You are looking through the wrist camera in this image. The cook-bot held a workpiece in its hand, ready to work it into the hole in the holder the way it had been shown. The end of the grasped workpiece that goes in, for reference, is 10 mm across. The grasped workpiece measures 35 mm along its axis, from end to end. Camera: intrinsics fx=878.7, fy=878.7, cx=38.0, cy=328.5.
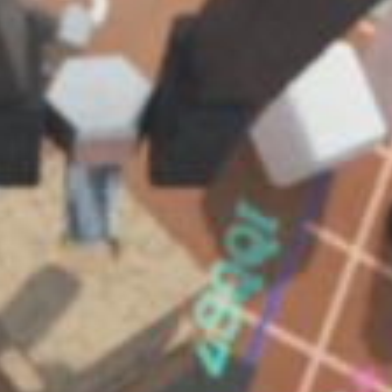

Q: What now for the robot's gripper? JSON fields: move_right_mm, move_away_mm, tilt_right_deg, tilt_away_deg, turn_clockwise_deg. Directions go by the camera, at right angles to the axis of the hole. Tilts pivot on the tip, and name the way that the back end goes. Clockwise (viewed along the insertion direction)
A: {"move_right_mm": 0.1, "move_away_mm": 0.0, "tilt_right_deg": 0, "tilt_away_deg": 1, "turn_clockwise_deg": 0}
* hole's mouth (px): [86, 249]
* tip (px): [88, 226]
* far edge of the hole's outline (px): [88, 225]
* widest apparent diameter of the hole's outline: 59 px
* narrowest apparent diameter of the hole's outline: 49 px
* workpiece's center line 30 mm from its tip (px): [97, 114]
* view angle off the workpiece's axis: 34.8 degrees
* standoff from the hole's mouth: 8 mm
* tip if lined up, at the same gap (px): [88, 226]
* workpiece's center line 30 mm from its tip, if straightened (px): [98, 112]
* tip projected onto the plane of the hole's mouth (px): [86, 249]
